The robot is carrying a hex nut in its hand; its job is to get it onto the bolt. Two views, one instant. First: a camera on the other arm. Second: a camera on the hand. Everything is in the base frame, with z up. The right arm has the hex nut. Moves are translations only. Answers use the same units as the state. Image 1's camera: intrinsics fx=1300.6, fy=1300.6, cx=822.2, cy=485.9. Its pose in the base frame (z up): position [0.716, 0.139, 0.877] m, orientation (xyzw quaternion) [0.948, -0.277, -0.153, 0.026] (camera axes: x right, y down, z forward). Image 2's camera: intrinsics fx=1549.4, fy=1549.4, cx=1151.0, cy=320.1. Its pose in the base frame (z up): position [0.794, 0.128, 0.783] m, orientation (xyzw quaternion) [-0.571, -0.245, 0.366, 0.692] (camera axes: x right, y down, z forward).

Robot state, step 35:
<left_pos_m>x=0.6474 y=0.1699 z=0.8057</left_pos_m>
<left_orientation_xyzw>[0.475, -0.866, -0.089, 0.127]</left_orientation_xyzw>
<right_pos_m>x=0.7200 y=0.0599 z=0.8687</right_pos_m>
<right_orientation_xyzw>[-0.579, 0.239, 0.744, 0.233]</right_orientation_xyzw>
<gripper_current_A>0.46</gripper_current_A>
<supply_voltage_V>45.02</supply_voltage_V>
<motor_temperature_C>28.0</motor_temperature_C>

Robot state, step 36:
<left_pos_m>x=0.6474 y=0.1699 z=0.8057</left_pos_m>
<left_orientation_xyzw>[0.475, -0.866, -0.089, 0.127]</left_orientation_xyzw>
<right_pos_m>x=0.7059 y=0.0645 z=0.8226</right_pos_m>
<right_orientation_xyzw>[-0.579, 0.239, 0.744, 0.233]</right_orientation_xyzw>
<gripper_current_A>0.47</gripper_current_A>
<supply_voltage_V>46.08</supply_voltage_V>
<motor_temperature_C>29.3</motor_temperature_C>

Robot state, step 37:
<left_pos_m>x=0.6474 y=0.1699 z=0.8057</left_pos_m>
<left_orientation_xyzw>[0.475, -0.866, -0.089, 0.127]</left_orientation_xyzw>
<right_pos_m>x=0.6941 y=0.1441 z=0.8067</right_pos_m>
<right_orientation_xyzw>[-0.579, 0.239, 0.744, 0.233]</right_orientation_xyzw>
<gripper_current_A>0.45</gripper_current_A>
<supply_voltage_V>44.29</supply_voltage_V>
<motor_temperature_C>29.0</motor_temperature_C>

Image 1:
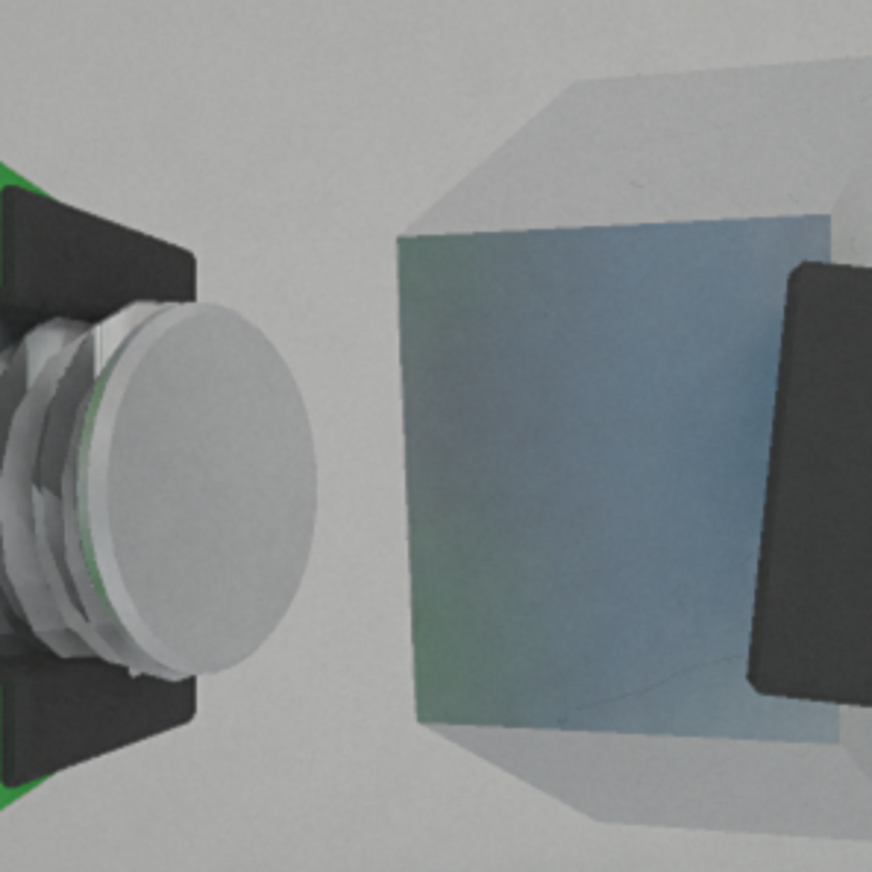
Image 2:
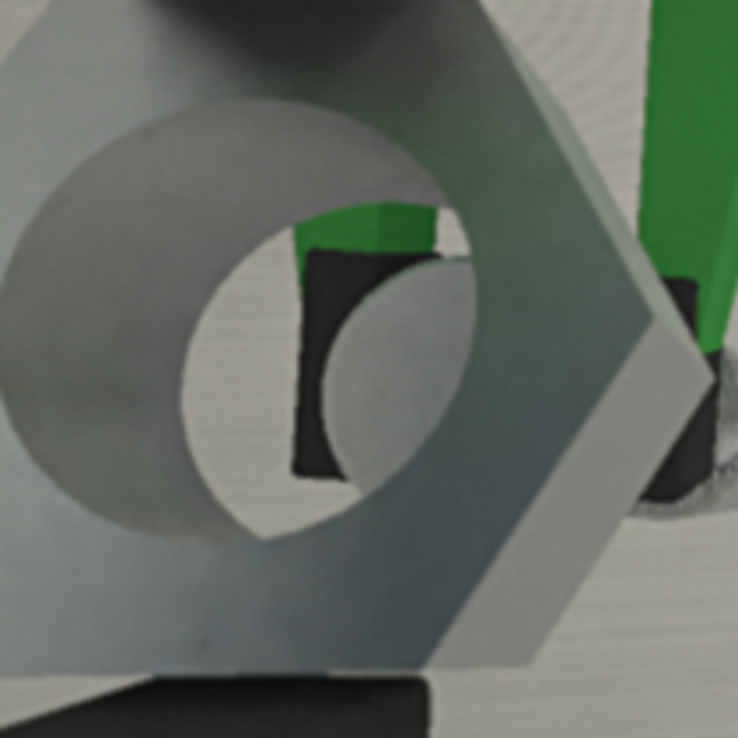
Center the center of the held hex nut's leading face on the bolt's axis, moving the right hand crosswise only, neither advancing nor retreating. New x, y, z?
x=0.6932 y=0.1426 z=0.8070
